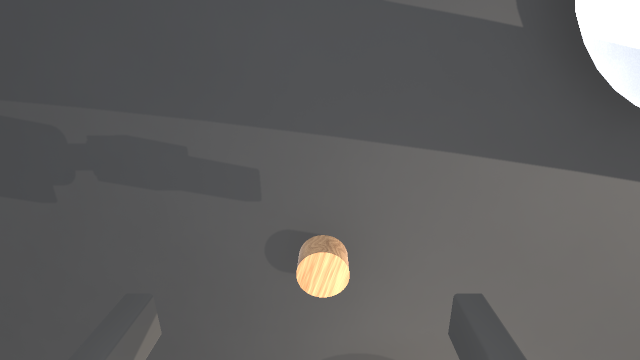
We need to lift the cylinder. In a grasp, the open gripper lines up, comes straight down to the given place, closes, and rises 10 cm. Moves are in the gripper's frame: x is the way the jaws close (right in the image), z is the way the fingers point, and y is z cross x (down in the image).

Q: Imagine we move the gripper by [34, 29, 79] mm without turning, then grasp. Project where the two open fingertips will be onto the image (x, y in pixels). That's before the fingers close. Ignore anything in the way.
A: [281, 260] and [455, 260]

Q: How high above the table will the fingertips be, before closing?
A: 7 mm

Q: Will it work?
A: Yes.

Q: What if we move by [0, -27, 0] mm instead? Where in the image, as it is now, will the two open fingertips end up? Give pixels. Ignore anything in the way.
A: [144, 251] and [458, 250]

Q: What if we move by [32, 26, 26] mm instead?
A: [262, 317] and [493, 318]
